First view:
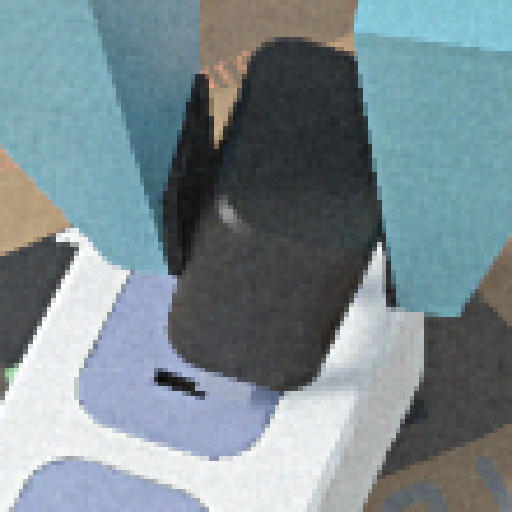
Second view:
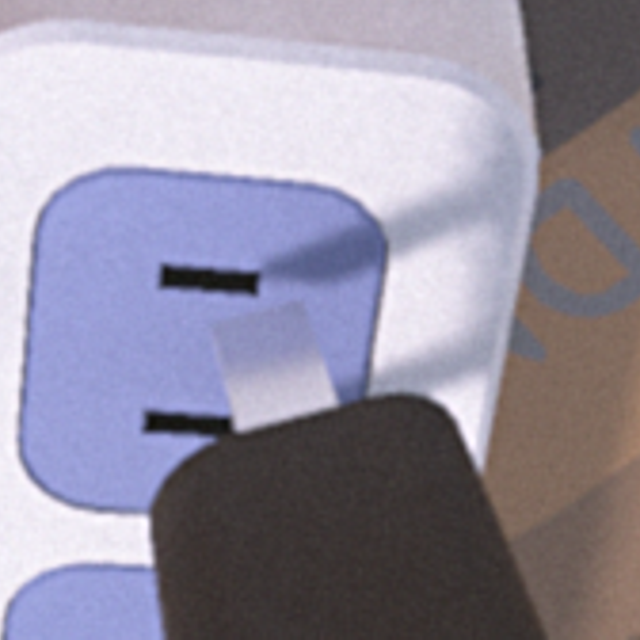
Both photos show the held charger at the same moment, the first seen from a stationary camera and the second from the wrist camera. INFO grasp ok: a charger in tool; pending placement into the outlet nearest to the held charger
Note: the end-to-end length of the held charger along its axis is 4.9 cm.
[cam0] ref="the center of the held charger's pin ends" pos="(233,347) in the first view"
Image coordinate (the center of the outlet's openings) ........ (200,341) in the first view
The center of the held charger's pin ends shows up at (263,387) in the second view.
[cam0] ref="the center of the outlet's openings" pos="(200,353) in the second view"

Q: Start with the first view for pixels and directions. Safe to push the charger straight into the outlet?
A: No. Tilt the charger's back end 14 deg to the left and 7 deg away from the viewer, pivoting on its tip. Turn it 10 deg clockwise, as seen from its back end. Move the charger 4 mm to the left and 3 mm away from the viewer. Then guide it straight in.
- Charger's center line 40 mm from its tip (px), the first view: (300,185)
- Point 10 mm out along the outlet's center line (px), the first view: (195,296)
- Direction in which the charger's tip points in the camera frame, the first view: [-0.20, 0.40, 0.90]
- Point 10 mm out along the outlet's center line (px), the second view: (184,460)
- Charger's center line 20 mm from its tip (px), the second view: (329,622)
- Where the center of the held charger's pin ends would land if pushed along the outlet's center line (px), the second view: (265,365)
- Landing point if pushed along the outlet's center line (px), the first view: (234,357)
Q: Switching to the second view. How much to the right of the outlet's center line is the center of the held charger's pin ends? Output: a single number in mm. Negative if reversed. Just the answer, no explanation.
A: 5
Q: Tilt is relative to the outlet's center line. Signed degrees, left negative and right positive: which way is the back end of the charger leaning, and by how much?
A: +15°
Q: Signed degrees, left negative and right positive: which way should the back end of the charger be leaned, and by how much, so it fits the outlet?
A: -15°
